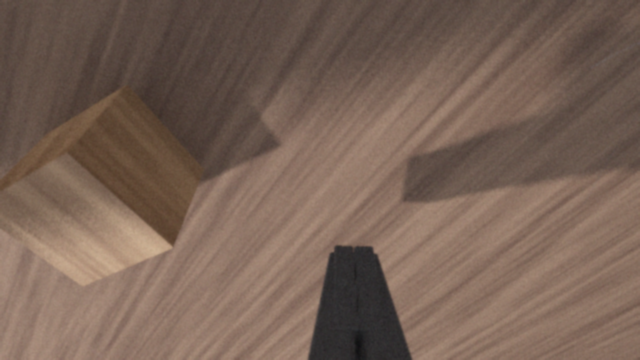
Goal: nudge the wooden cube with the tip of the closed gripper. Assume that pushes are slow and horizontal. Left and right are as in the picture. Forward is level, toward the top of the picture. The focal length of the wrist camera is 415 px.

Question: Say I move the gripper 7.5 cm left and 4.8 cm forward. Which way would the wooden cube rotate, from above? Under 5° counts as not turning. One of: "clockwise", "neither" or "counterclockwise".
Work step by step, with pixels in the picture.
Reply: The push goes from (351, 267) to (16, 116).
In the picture, it goes mostly left.
The center of mass is at (104, 186). Projected to the push's height, it's at (83, 217).
The push's line passes above the center of mass.
Pushing left, above the center of mass, turns it counterclockwise.
Answer: counterclockwise
